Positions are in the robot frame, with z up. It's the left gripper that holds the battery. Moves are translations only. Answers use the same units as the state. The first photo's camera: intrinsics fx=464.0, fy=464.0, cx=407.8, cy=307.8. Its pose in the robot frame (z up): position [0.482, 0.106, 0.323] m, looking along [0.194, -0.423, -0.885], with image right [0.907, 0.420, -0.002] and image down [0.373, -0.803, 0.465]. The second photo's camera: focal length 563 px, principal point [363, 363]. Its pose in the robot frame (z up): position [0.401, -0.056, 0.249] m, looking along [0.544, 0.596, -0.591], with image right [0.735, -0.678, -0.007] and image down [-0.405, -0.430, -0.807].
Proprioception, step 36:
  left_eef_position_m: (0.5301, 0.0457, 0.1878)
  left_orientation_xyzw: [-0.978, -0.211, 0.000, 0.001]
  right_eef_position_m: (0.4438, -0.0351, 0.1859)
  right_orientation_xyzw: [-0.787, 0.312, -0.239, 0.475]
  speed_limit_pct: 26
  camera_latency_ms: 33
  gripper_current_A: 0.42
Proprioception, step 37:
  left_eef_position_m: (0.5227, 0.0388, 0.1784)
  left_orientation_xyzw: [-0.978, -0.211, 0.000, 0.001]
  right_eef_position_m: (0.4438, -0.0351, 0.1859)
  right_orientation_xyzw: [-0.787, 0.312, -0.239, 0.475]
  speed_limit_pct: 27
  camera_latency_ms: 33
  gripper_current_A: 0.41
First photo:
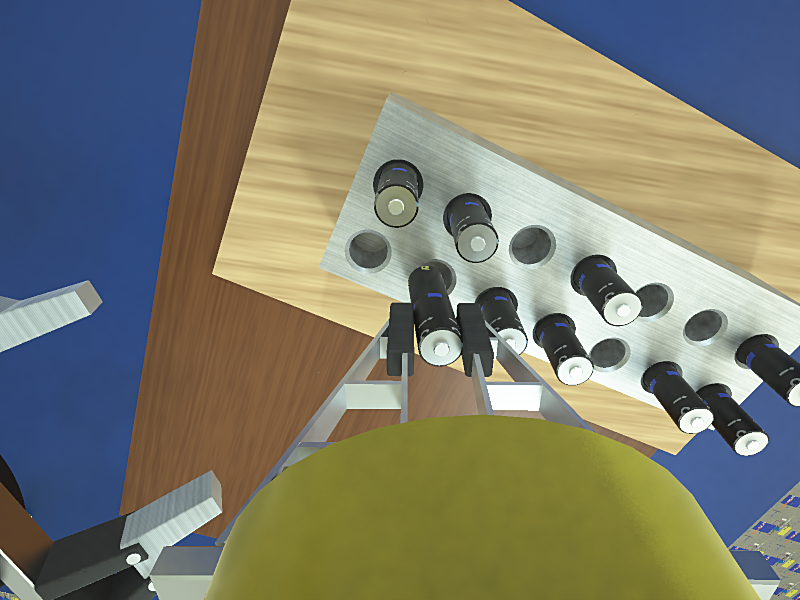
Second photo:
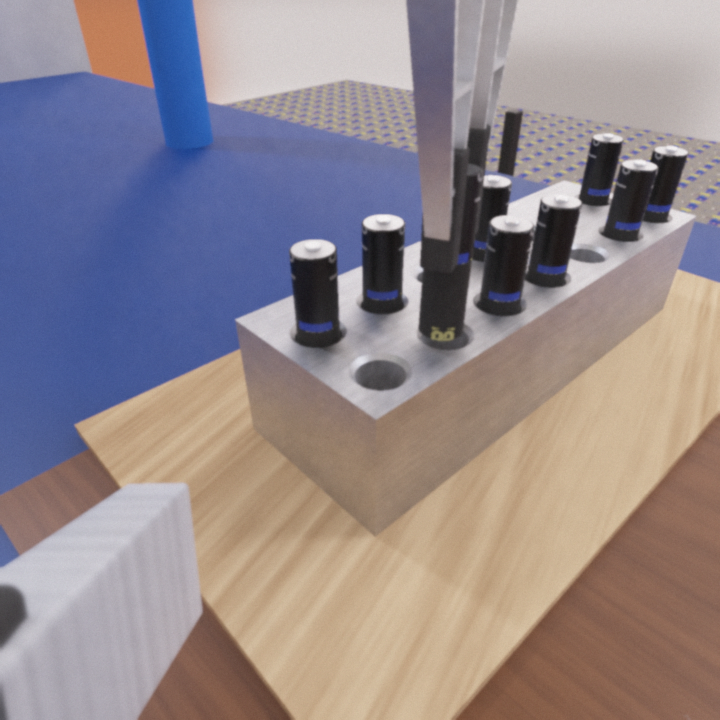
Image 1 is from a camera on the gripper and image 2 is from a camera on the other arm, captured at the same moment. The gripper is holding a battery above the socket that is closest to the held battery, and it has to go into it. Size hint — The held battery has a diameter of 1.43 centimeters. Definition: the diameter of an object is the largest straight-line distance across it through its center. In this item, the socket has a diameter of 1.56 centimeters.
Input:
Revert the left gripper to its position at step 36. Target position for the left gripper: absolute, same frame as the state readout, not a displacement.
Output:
(0.5301, 0.0457, 0.1878)

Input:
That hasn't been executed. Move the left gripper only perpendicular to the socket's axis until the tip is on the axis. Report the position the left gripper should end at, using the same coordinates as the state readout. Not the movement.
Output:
(0.5263, 0.0396, 0.1784)

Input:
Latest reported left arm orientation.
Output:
[-0.978, -0.211, 0.000, 0.001]

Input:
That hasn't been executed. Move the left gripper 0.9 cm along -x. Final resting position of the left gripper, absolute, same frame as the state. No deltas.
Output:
(0.5137, 0.0388, 0.1784)
